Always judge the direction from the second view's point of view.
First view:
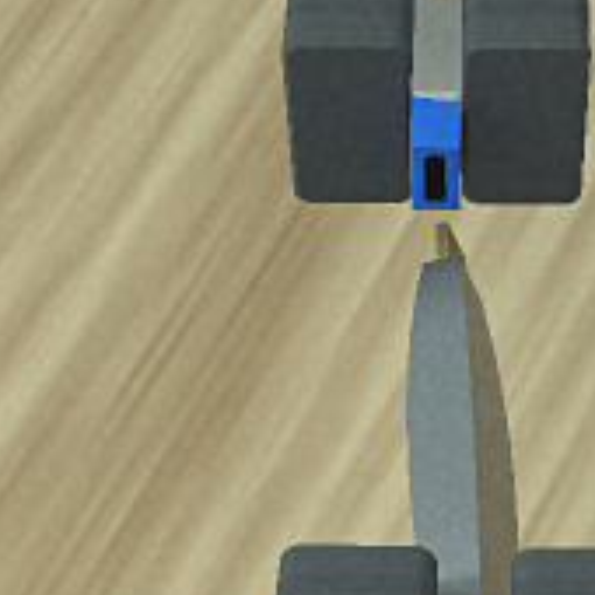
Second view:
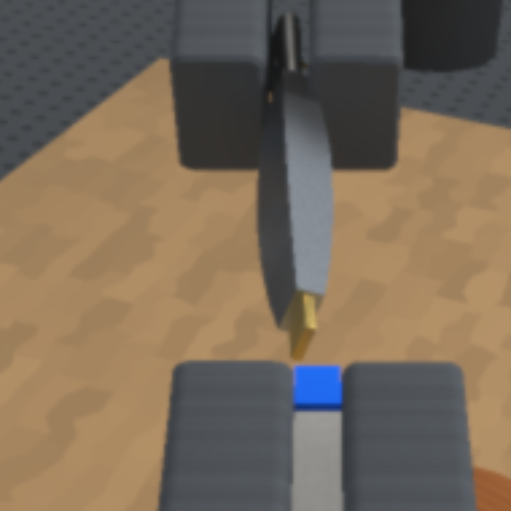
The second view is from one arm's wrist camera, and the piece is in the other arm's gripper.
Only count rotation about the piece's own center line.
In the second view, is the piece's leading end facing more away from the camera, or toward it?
toward
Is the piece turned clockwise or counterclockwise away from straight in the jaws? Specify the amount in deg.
clockwise, 20 degrees
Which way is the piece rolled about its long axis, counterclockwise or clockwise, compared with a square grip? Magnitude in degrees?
clockwise, 20 degrees
